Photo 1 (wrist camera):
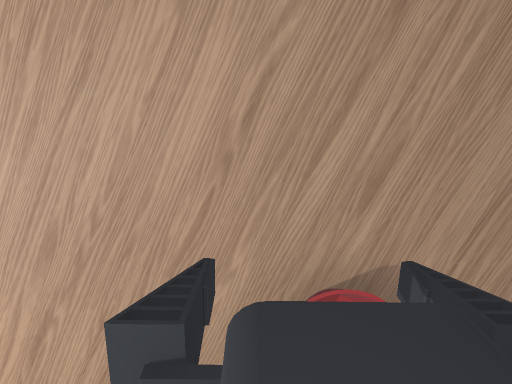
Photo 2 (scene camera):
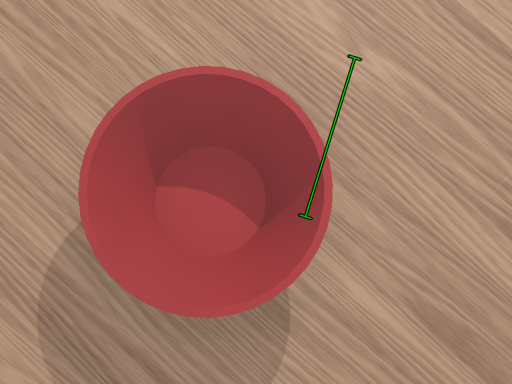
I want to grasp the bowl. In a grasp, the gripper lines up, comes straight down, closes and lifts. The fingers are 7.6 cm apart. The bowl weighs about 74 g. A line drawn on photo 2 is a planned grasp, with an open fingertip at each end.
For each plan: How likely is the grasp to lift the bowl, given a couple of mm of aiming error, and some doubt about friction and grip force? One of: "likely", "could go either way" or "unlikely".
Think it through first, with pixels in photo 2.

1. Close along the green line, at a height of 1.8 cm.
Open fingertips: (305, 216) and (354, 57)
Way in: a finger hits the bowl at (325, 220).
Answer: unlikely
